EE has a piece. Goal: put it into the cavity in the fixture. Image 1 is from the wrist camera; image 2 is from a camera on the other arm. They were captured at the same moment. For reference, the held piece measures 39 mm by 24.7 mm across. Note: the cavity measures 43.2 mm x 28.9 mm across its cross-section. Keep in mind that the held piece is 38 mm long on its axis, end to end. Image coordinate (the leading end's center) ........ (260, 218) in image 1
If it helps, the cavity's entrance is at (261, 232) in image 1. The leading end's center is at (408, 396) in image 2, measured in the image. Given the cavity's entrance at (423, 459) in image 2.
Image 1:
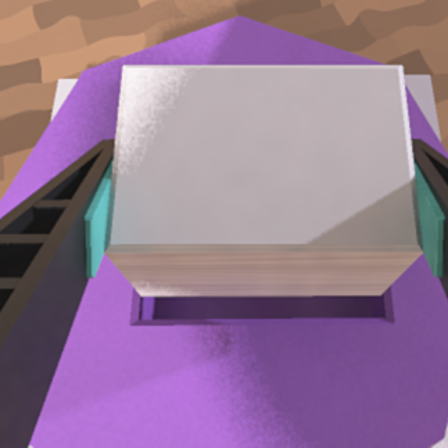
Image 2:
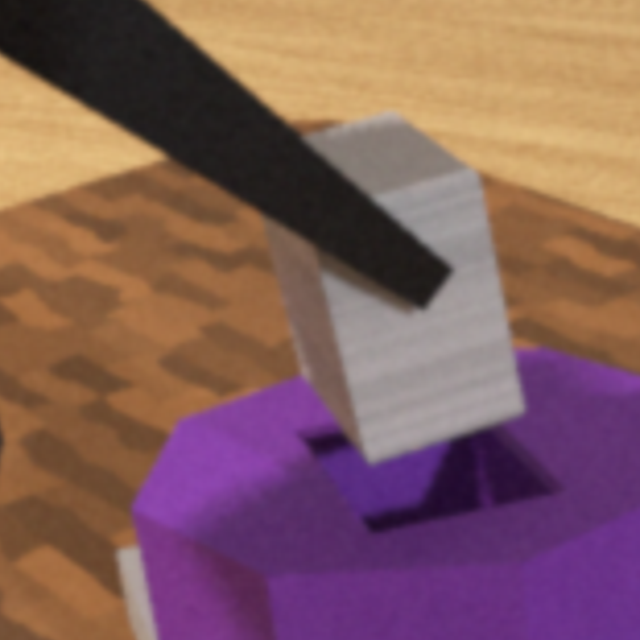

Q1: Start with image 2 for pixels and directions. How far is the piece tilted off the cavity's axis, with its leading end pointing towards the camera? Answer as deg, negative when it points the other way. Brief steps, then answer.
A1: If it were straight, the piece would be seen about 69° from end-on
It's seen about 66° from end-on
Its tail end leans 69 - 66 = 3° closer to the camera, so its leading end points farther from the camera
Final answer: -3
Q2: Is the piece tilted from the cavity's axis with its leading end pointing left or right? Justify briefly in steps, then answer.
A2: Leading end at (408, 396)
30 mm back along its center line: (366, 212)
If it were straight, that would be at (387, 205)
The difference has a component of 21.9 px left
At about 6.8 px/mm, that's 21.9 / 6.8 = 3.2 mm
Its tail end leans asin(3.2 / 30) = 6° that way, so its leading end points right
Final answer: Right
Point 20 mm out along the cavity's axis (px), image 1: (259, 191)
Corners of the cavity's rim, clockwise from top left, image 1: (152, 159), (370, 157), (386, 316), (137, 318)
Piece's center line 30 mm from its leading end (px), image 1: (262, 168)
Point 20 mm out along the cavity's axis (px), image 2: (410, 338)
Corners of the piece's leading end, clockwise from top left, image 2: (309, 379), (441, 337), (518, 416), (372, 464)
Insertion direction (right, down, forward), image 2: [0.09, 0.87, 0.49]
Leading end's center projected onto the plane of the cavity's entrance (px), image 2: (416, 461)
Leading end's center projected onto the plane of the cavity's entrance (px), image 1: (261, 239)
